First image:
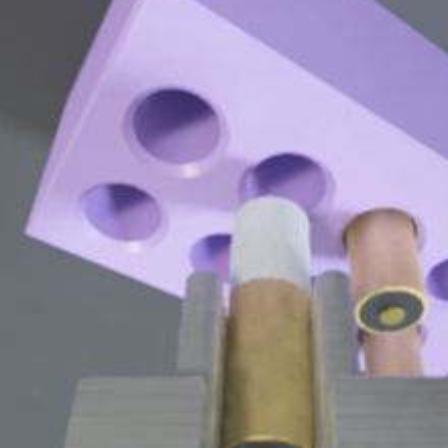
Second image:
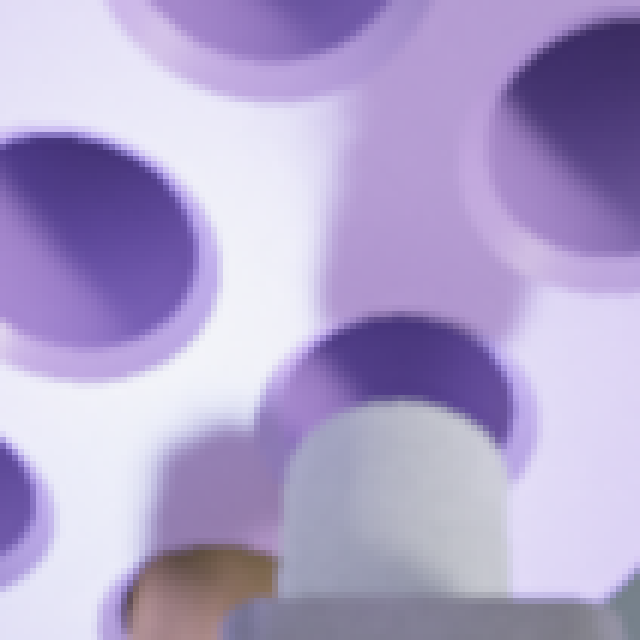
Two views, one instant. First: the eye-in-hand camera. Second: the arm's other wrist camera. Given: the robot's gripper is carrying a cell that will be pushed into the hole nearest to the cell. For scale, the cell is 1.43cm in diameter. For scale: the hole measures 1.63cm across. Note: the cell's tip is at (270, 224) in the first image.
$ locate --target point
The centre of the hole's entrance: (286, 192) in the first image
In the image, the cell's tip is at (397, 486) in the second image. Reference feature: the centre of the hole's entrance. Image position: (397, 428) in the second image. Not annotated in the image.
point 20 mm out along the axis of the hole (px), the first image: (288, 264)
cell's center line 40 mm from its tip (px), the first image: (267, 403)
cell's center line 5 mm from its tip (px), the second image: (396, 540)
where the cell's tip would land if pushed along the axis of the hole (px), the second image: (398, 390)
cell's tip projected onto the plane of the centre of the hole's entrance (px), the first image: (270, 191)
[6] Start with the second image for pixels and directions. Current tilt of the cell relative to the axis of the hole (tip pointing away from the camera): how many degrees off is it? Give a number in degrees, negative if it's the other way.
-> 0.8
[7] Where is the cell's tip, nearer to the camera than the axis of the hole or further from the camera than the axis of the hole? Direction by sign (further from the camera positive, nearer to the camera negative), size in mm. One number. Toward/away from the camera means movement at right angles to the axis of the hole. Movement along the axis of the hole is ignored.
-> -3.3
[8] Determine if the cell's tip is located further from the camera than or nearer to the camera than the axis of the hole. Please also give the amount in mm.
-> nearer, 3.3 mm
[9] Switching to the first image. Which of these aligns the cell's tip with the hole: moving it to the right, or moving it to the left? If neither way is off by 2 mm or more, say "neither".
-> right
